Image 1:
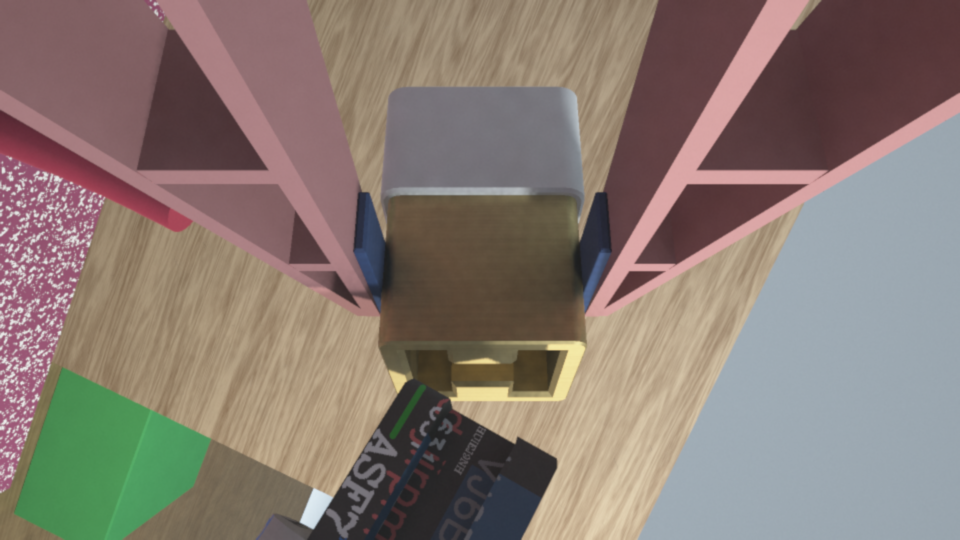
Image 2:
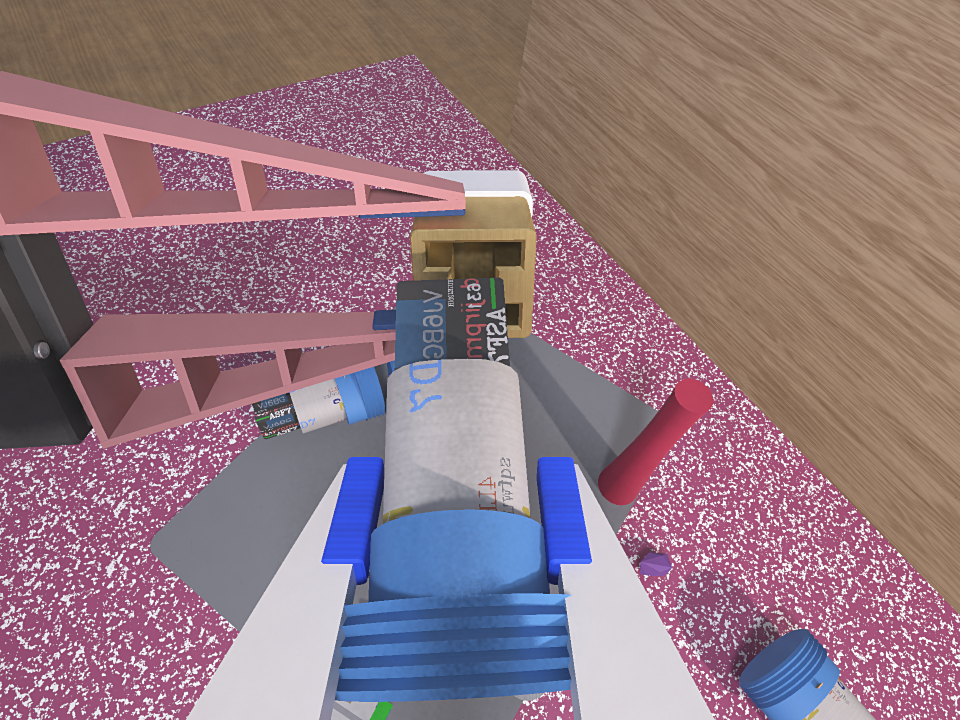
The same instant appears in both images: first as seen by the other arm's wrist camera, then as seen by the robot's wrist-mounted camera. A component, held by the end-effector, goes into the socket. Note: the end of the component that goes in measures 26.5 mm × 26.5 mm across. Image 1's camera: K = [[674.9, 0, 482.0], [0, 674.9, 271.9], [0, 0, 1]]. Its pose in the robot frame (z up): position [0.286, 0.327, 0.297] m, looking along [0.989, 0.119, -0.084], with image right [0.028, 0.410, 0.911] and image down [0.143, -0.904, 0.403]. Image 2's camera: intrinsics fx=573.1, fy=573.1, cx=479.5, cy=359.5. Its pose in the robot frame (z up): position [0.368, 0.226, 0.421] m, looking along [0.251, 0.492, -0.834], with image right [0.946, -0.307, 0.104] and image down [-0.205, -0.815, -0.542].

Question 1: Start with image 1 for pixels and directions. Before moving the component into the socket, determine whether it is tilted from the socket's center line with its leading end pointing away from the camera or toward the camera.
toward

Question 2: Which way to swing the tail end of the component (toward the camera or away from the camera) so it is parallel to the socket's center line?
toward

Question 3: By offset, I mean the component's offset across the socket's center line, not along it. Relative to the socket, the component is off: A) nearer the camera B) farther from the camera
A

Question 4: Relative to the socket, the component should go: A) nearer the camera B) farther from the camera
B

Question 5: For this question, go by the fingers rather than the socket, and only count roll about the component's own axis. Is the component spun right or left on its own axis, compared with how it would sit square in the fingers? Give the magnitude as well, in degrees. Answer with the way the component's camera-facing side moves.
0°

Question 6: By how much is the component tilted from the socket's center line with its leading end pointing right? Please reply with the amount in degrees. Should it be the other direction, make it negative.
29

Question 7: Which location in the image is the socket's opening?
(482,376)

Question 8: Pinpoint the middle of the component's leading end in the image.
(484,433)

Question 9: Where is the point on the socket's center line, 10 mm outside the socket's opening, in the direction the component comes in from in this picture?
(482,429)

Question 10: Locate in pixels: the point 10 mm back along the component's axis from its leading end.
(454,486)

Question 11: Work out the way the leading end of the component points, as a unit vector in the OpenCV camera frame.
[0.49, -0.79, 0.36]

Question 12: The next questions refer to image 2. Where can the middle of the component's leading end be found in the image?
(452,306)

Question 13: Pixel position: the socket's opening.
(473,287)

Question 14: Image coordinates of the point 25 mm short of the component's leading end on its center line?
(454,390)

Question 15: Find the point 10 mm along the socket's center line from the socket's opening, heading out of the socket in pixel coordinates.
(473,303)

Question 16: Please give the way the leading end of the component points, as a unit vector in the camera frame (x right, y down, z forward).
[-0.05, -0.89, 0.46]

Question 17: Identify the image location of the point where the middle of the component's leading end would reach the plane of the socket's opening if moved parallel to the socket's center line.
(453,286)

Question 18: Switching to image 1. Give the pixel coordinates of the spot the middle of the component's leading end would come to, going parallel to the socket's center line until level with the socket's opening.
(484,366)

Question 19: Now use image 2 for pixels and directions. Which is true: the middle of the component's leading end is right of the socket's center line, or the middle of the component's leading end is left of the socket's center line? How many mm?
5.9 mm left

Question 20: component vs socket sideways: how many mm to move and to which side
5.9 mm, right
